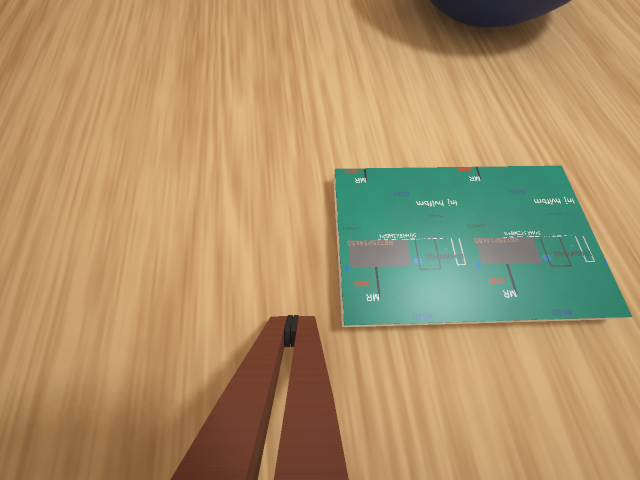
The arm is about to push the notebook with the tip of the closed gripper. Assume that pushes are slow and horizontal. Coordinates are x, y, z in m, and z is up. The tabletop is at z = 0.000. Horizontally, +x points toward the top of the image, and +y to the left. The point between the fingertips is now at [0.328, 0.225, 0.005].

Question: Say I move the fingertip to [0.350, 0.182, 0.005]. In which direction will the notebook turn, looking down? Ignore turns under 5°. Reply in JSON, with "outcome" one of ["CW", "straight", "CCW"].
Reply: {"outcome": "straight"}

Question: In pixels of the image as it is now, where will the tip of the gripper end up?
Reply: [385, 274]

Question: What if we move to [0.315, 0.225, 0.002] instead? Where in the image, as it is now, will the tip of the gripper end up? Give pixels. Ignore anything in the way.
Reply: [292, 353]

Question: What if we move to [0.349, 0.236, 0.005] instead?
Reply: [271, 276]
